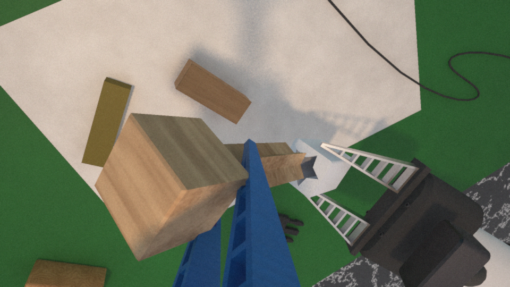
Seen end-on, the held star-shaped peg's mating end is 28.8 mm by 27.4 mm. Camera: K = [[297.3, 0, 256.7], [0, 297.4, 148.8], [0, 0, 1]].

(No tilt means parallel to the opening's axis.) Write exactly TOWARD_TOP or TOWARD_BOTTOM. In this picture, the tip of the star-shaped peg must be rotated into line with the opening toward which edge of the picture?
TOWARD_BOTTOM

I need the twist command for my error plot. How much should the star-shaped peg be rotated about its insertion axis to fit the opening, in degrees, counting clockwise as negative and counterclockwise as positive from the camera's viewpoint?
10°

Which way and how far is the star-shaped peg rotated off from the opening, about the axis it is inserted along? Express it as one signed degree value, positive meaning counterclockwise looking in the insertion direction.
-10°

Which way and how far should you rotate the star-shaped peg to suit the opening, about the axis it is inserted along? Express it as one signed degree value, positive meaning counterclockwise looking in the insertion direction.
+10°

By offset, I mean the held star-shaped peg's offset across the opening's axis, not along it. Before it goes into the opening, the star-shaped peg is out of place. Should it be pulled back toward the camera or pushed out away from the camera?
Pushed out

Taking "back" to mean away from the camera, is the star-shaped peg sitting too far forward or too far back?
too far forward

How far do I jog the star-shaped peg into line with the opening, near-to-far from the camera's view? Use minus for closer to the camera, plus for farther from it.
+4.4 mm

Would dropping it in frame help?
Yes

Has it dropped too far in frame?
No
